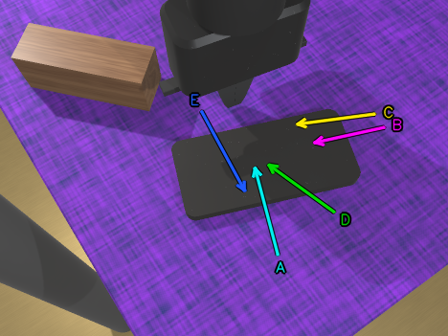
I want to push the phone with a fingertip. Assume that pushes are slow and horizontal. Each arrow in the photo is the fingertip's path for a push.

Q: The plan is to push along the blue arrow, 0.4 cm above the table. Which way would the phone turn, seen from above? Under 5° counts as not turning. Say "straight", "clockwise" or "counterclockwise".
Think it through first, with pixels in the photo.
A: The push goes from [201, 111] to [244, 190].
In the photo, it goes mostly down.
The center of mass is at [264, 162].
The push's line passes left of the center of mass.
Pushing down, left of the center of mass, turns it counterclockwise.
Answer: counterclockwise
